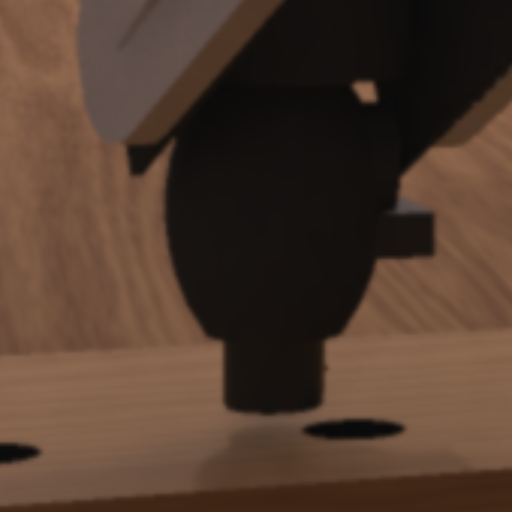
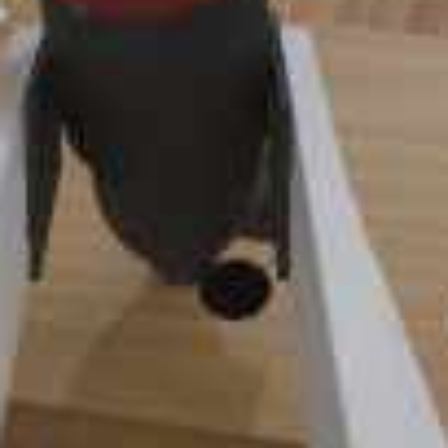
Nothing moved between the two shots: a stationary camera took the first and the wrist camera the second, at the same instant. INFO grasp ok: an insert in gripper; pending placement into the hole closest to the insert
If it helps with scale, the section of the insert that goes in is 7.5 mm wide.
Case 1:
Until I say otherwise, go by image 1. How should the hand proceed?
Shift the insert 5.9 mm to the right. Then slide it straight in.
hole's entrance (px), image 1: (354, 429)
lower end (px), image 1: (273, 405)
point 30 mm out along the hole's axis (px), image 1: (358, 32)
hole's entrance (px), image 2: (235, 289)
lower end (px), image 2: (183, 259)
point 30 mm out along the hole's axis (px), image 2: (221, 107)
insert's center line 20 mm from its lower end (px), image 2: (170, 140)
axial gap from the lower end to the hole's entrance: 1.9 mm
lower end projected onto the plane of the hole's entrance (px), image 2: (184, 269)
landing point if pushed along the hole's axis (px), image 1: (273, 430)
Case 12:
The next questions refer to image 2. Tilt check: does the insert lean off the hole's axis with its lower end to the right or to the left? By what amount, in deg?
0°
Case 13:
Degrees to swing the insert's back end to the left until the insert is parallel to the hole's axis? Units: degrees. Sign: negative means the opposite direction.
0
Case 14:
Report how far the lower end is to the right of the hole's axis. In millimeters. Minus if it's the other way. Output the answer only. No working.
-5.1
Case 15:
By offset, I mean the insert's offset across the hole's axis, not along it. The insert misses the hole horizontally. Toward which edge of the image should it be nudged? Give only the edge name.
right
